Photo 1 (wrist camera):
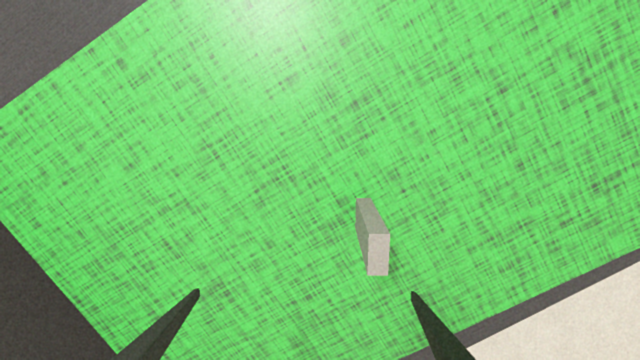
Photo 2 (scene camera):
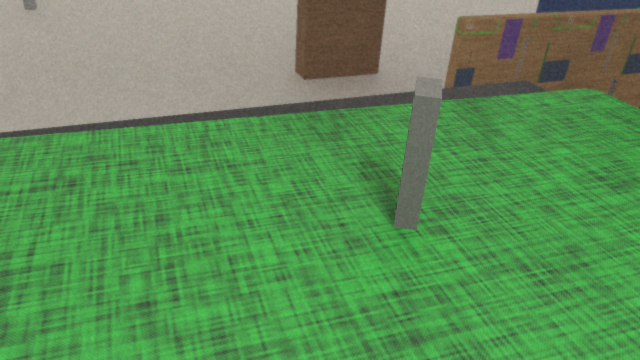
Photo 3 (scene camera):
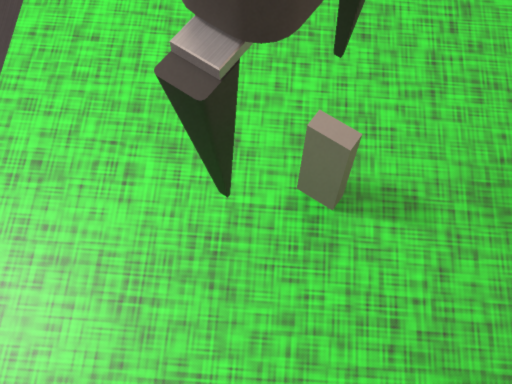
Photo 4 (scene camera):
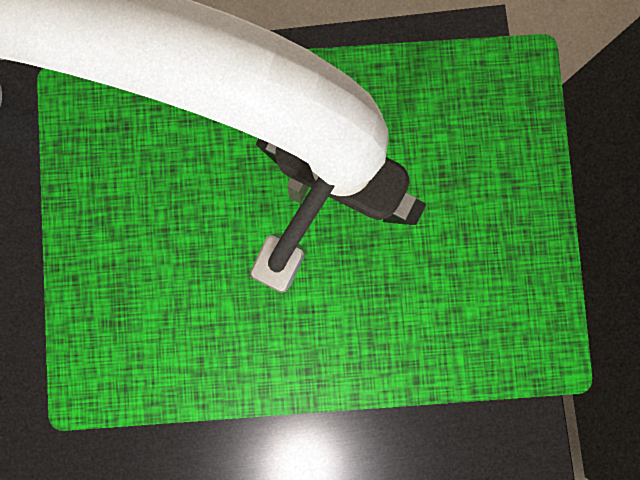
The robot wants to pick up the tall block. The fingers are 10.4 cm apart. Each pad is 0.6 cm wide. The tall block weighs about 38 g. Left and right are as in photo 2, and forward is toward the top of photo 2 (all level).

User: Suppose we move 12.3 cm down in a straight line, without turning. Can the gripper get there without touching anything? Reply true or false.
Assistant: false
